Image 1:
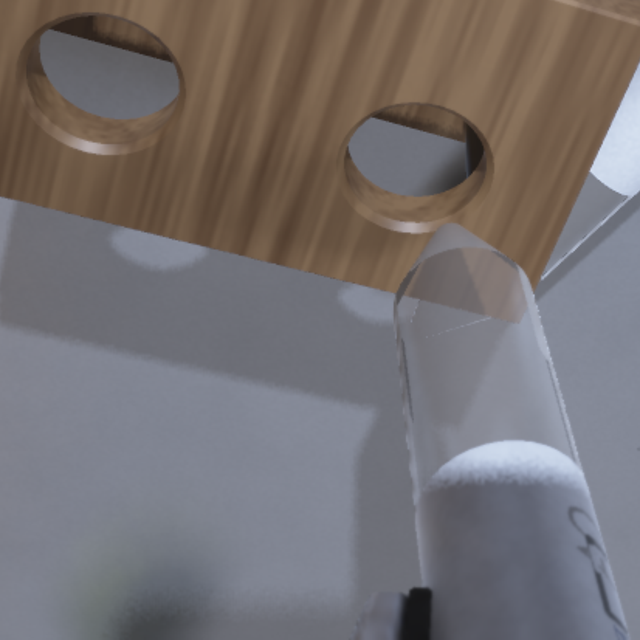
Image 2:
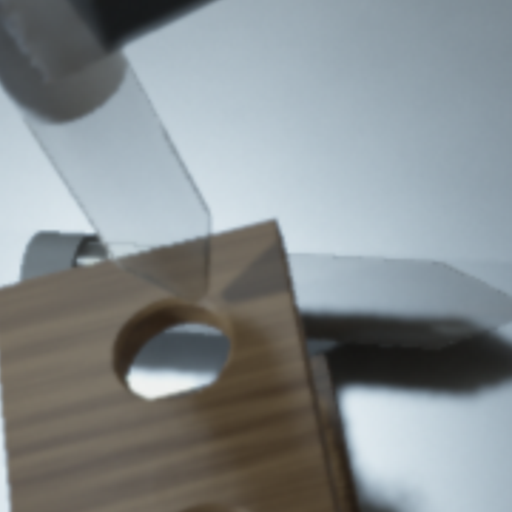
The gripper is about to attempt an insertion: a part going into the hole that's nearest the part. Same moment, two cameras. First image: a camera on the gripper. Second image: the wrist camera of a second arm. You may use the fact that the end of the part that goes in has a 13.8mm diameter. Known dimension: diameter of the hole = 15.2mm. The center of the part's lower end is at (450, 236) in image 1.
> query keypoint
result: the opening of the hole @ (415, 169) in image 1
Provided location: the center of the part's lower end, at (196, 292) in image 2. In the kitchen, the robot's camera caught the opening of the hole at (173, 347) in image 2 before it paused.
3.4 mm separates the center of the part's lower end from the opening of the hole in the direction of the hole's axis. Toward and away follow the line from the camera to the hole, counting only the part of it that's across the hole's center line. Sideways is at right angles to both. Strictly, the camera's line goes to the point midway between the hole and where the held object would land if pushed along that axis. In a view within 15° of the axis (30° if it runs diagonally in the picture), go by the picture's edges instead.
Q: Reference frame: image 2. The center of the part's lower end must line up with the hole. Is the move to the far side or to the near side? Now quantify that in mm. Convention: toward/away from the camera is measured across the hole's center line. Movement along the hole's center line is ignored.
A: 4.3 mm to the near side
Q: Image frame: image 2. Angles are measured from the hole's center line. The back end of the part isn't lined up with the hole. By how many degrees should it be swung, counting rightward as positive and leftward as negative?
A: +5°
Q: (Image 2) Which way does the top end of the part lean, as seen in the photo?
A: Left
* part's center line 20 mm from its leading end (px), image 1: (473, 355)
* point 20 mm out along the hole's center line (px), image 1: (410, 292)
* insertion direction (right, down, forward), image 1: [-0.05, -0.49, 0.87]
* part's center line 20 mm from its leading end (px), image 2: (136, 192)
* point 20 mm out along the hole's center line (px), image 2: (128, 258)
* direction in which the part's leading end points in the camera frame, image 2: [0.22, 0.54, 0.81]
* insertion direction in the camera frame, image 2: [0.10, 0.50, 0.86]
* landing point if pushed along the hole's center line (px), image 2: (202, 306)
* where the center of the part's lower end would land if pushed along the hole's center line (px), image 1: (450, 217)
